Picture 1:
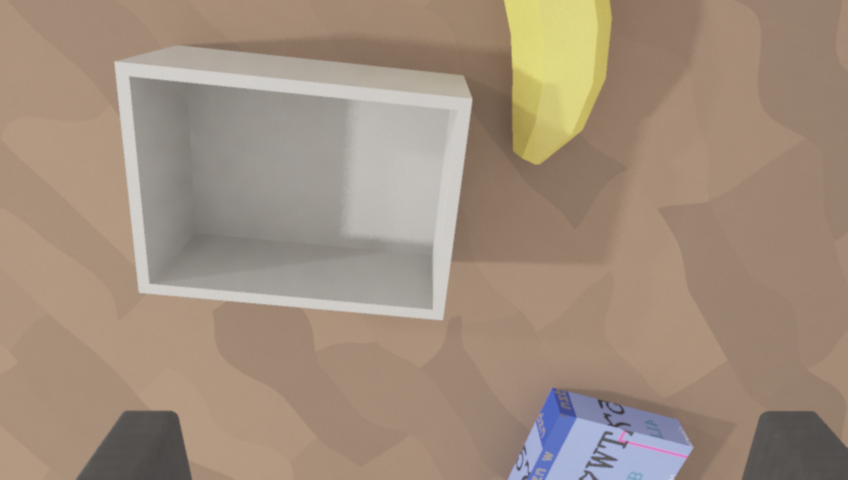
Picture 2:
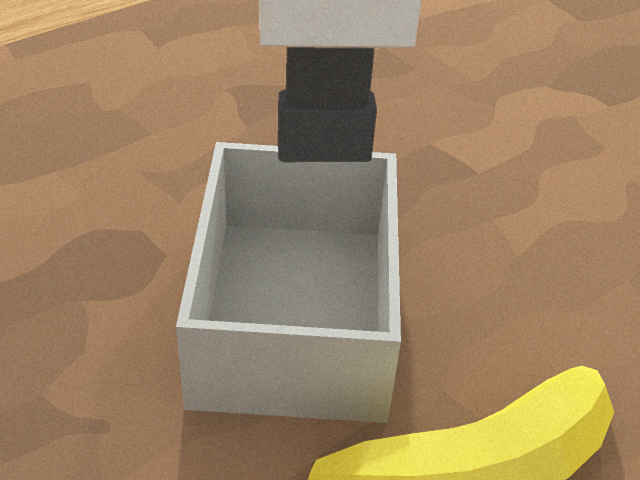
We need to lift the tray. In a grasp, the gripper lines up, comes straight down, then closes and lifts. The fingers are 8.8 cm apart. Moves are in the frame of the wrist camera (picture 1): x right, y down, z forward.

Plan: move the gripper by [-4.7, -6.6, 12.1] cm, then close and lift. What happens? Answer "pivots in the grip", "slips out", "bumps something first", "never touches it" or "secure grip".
bumps something first

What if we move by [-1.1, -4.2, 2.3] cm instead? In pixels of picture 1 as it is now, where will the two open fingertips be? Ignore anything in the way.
[178, 210] and [624, 209]

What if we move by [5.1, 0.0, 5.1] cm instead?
[480, 385] and [840, 385]

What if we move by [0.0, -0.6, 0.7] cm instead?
[206, 412] and [723, 413]

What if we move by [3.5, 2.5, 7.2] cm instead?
[414, 458] and [728, 458]

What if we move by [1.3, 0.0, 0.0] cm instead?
[274, 463] and [828, 464]

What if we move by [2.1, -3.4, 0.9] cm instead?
[330, 249] and [836, 248]

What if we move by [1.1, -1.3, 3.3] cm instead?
[303, 343] and [711, 343]
